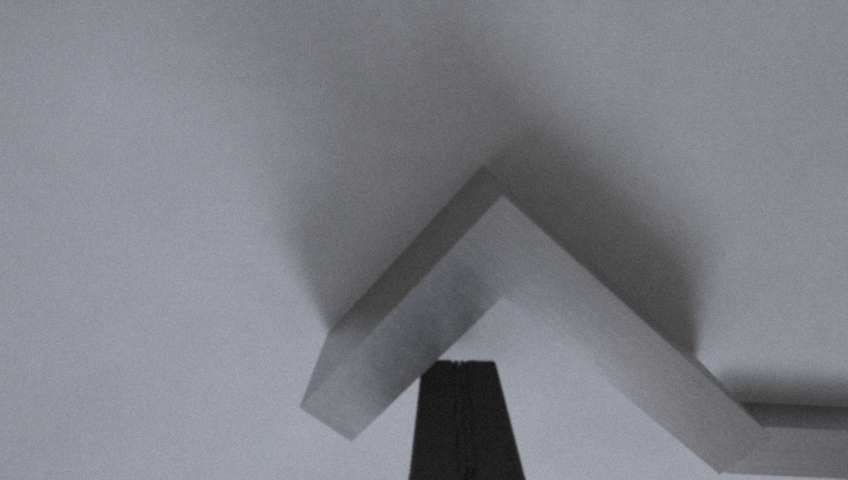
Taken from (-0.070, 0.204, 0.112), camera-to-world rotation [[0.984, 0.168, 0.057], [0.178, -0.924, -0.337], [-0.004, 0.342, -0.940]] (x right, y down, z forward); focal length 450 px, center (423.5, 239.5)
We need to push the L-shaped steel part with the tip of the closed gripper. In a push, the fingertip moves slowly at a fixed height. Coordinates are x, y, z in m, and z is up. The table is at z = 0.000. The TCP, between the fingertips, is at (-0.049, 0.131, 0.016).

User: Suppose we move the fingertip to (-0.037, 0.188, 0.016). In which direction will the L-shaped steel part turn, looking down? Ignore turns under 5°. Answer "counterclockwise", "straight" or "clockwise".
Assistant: clockwise

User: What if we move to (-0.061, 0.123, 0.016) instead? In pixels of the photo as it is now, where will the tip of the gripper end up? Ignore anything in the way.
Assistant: (402, 407)

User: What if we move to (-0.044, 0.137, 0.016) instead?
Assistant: (481, 371)
